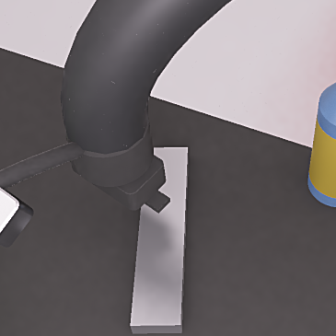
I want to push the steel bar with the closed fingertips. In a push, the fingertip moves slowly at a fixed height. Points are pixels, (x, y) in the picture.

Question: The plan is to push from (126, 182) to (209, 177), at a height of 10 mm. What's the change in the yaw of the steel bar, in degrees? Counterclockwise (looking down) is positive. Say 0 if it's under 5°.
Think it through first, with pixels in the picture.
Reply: In the picture, it goes mostly right.
The center of mass is at (162, 232).
The push's line passes above the center of mass.
Pushing right, above the center of mass, turns it clockwise.
Answer: -35
